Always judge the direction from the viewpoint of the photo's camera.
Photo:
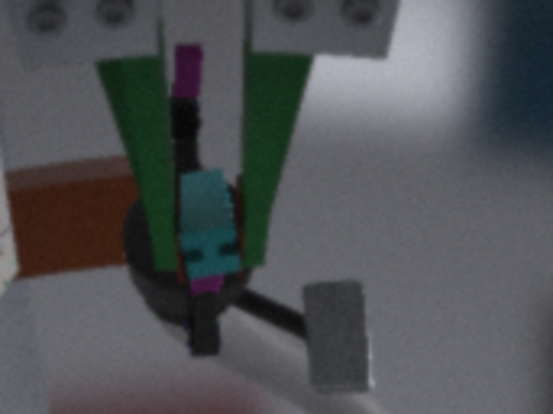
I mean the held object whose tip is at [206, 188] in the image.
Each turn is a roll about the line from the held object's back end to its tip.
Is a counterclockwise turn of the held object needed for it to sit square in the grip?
no
